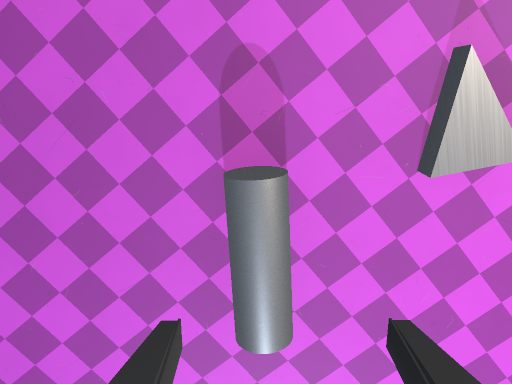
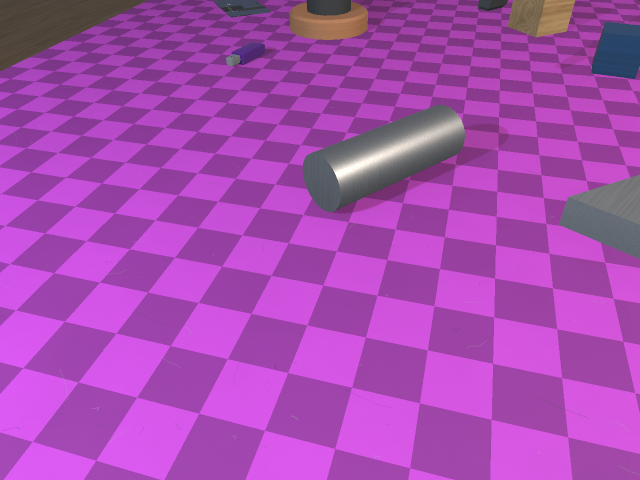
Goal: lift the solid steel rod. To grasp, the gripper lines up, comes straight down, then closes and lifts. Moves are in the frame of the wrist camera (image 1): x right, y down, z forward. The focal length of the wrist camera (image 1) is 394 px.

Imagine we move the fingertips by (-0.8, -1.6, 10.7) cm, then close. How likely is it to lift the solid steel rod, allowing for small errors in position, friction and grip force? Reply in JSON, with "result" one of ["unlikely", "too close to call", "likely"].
{"result": "likely"}

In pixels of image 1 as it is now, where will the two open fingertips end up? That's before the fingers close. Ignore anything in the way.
(200, 246) and (317, 245)

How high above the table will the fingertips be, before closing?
0.5 cm
